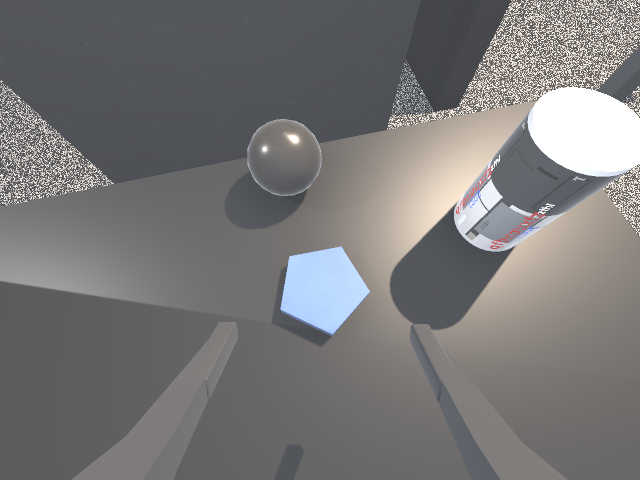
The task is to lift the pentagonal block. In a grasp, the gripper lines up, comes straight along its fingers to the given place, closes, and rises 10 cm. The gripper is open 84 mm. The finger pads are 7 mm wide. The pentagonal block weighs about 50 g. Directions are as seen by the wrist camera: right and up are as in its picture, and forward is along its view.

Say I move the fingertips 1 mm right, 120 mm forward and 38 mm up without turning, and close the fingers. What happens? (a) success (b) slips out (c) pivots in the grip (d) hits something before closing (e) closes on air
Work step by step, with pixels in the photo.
Open fingertips: (276, 246) and (370, 247)
Their height above the table: 15 mm
Way in: clear.
The fingers overlap it by 2 mm from their tips.
They meet a corner or a slope.
That's too steep for friction to hold.
Answer: b
